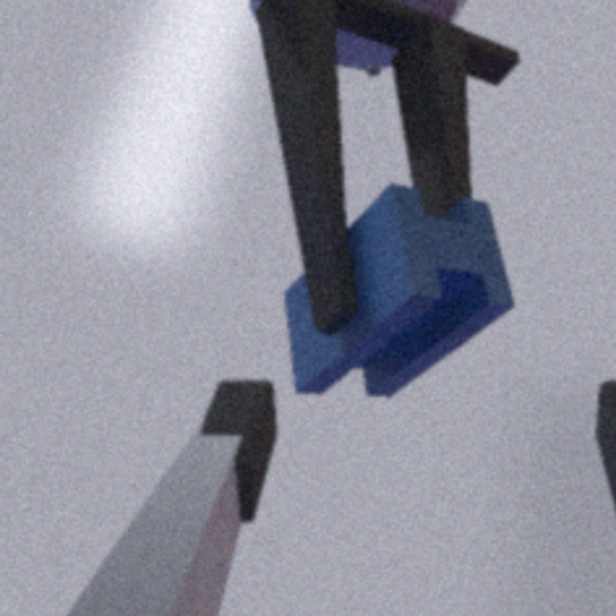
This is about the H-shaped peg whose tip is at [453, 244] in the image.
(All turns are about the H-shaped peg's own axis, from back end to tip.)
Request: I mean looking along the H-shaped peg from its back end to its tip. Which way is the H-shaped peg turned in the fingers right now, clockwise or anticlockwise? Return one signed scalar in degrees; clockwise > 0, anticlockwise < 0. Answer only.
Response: 4.4
